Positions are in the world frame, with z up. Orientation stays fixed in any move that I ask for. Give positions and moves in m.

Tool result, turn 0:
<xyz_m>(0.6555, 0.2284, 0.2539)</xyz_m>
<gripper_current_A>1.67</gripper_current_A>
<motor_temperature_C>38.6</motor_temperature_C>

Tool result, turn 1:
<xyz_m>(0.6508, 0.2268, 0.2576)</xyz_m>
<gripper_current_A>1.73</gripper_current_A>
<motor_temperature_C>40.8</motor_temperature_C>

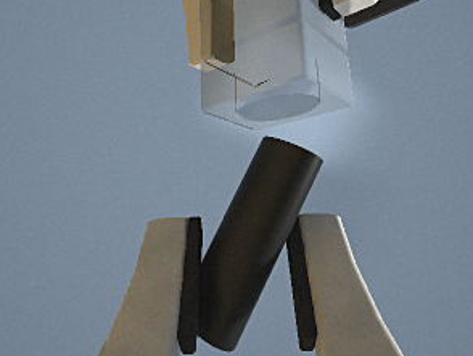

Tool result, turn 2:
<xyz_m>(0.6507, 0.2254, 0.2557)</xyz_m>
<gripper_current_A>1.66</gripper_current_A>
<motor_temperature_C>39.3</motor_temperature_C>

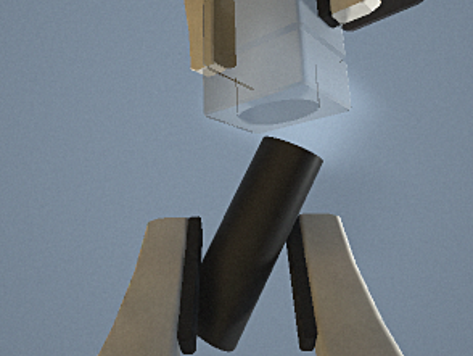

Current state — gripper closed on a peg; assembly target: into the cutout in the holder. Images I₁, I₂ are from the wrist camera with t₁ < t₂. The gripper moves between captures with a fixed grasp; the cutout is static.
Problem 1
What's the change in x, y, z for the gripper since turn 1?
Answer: (-0.0001, -0.0014, -0.0019)
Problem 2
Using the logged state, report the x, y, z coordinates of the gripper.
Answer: (0.6507, 0.2254, 0.2557)
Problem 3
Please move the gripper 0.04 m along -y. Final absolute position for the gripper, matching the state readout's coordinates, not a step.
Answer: (0.6507, 0.1854, 0.2557)
